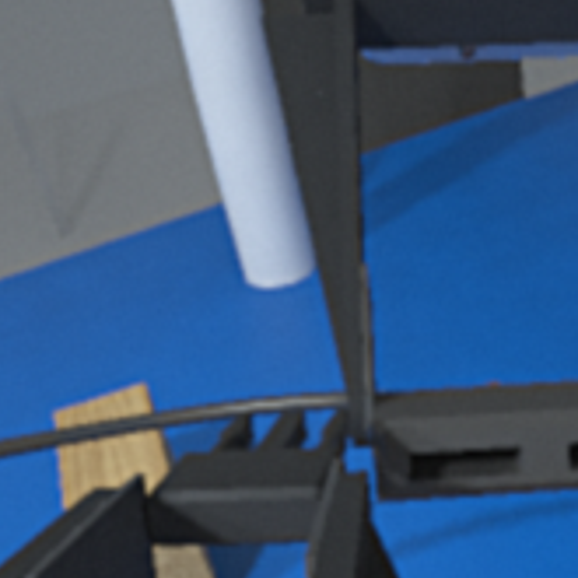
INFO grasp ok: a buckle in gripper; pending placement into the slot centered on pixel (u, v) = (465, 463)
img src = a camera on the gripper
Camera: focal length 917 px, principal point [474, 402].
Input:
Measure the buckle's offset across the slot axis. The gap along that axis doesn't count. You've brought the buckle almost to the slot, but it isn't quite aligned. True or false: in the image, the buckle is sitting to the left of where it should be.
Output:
True
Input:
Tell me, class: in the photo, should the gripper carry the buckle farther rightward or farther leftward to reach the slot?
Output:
It should carry it farther rightward.
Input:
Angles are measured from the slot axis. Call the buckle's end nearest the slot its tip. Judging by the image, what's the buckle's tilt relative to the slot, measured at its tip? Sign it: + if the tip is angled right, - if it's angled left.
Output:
5°
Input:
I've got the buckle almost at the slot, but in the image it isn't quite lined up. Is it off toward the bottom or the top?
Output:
top
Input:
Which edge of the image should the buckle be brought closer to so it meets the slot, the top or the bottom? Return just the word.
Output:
bottom
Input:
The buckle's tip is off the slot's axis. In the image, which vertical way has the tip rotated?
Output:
Up
